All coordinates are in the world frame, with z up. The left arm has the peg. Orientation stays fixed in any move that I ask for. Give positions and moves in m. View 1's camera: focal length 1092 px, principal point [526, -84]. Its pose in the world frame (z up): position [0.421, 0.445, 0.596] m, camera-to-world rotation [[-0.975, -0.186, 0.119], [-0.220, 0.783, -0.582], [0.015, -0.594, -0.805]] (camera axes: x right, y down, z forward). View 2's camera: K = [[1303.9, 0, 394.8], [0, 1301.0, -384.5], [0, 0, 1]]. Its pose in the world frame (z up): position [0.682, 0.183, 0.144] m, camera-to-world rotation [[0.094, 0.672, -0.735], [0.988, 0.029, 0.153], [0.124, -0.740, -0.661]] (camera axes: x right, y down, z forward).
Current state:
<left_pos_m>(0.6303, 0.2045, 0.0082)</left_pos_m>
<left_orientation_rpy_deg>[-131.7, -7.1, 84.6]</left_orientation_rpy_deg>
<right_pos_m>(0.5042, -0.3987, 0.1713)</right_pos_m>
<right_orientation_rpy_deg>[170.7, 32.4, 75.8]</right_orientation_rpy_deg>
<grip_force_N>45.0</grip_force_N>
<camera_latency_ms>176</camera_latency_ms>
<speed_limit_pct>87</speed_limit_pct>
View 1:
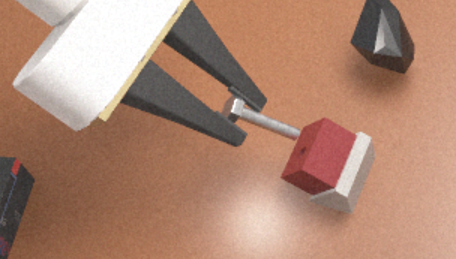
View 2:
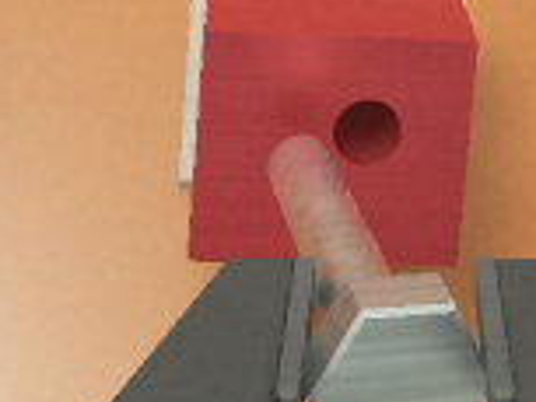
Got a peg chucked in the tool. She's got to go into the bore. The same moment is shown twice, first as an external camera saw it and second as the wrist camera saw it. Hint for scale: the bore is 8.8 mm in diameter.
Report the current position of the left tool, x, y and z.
(0.6303, 0.2045, 0.0082)
